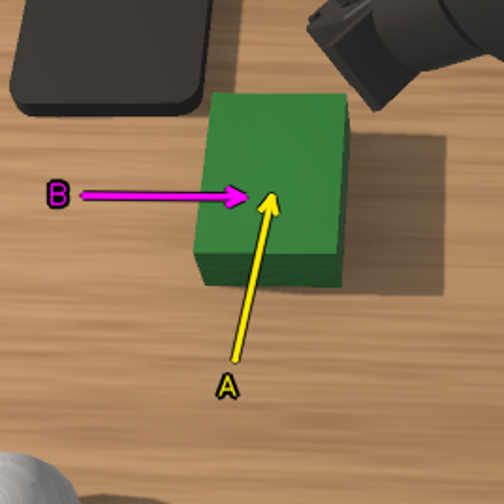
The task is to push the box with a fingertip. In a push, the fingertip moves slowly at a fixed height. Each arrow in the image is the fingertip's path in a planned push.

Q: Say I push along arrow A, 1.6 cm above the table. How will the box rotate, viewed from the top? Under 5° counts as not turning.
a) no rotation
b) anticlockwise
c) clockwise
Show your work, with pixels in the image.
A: The push goes from (235, 360) to (271, 196).
In the image, it goes mostly up.
The center of mass is at (276, 188).
The push's line passes through the center of mass.
Pushing up, through the center of mass, slides it with almost no turn.
Answer: a
